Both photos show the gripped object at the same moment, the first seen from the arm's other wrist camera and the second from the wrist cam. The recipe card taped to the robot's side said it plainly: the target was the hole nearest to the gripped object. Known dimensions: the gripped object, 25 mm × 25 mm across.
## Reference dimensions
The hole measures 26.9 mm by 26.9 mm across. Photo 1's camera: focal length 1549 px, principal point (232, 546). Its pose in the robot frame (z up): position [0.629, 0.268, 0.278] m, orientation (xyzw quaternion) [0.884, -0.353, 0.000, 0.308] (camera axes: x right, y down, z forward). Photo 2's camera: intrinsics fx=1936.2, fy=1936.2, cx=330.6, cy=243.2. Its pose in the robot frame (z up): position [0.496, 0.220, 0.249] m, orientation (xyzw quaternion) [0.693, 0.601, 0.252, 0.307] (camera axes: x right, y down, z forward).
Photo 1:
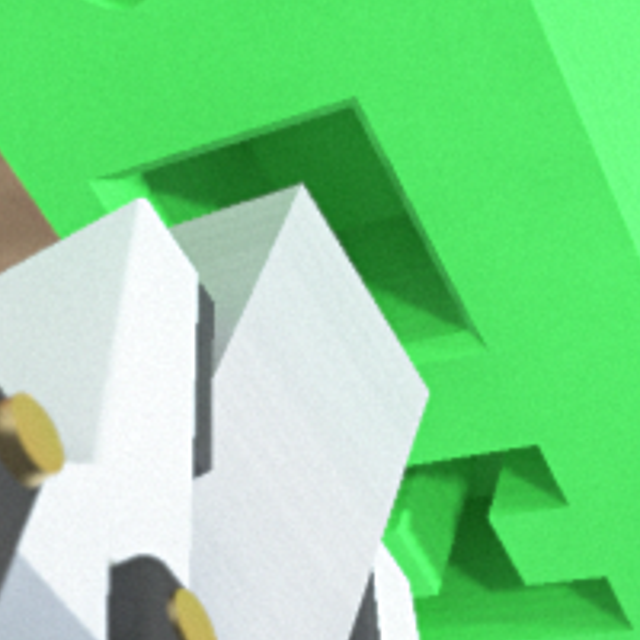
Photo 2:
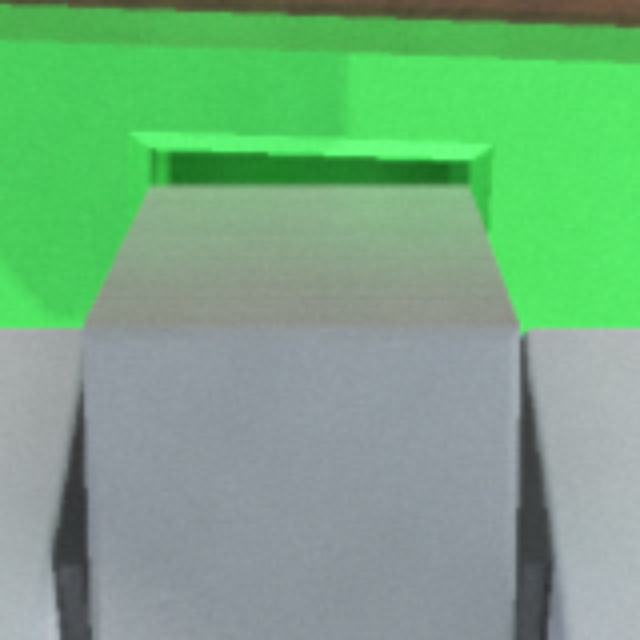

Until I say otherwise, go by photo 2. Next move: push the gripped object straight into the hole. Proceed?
Not yet. Turn the gripped object 2° clockwise, as seen from its tail end. Then slide it straight in.
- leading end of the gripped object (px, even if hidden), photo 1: (257, 319)
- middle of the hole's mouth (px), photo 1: (288, 266)
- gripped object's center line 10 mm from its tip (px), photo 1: (225, 390)
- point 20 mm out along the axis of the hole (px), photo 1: (227, 405)
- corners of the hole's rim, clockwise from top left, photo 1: (110, 190), (347, 117), (465, 341), (240, 388)
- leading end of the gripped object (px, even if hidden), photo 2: (310, 337)
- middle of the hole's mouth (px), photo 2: (305, 314)
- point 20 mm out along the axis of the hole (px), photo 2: (301, 382)
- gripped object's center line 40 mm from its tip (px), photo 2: (303, 514)
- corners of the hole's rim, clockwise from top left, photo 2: (148, 152), (472, 163), (455, 471), (143, 460)
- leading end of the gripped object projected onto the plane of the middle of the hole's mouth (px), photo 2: (311, 310)
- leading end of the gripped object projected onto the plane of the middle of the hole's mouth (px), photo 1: (282, 263)

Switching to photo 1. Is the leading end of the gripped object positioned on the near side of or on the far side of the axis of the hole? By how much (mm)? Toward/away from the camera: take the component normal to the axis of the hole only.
near side, 0.1 mm
